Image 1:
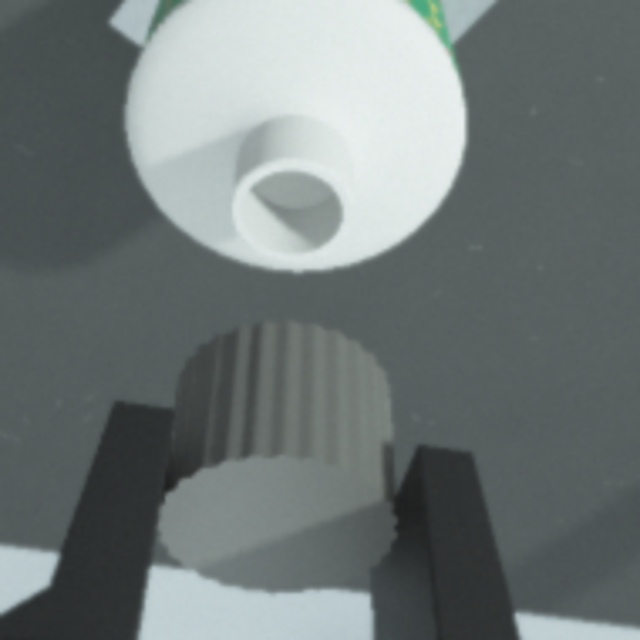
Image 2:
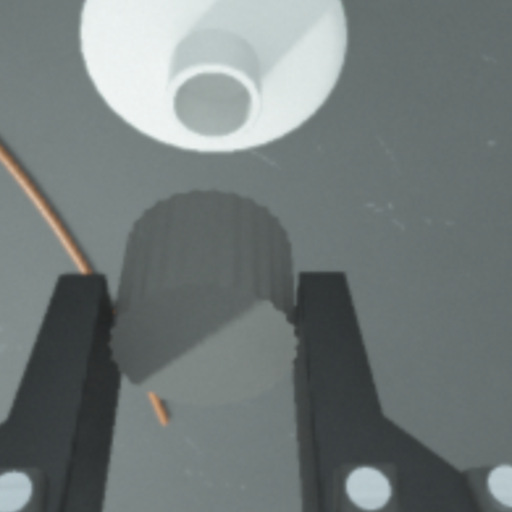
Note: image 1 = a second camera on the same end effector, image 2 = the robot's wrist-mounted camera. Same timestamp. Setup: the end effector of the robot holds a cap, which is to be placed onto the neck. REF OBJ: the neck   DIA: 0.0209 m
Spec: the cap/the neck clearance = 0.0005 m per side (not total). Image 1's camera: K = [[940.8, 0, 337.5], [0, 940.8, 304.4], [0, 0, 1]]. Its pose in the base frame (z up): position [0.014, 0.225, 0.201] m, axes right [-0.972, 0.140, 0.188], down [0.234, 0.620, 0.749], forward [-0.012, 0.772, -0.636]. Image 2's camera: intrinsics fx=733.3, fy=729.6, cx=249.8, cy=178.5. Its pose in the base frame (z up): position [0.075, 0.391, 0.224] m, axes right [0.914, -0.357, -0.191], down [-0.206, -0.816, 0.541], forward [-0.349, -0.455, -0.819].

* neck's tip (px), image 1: [292, 213]
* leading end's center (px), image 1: [283, 396]
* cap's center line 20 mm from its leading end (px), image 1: [277, 526]
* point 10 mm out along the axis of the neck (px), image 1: [290, 249]
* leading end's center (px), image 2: [209, 253]
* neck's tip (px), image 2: [213, 105]
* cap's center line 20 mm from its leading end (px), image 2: [204, 346]
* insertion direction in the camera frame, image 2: [-0.02, -0.64, 0.76]
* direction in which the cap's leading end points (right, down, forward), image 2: [-0.01, -0.61, 0.79]
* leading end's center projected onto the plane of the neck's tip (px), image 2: [213, 108]
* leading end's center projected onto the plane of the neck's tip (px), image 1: [293, 209]
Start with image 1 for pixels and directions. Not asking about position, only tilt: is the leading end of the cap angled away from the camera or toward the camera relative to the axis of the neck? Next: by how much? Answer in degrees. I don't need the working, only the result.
toward, 2°
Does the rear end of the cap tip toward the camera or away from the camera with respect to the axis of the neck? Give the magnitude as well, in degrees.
away, 2°
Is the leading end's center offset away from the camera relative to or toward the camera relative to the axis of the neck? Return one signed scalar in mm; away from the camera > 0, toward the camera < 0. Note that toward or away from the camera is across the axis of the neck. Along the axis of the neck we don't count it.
-1
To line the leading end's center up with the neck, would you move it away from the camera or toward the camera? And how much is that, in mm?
away, 1 mm
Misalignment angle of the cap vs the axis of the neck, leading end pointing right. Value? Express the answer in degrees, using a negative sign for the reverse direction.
0
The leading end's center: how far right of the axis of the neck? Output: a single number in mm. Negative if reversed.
0
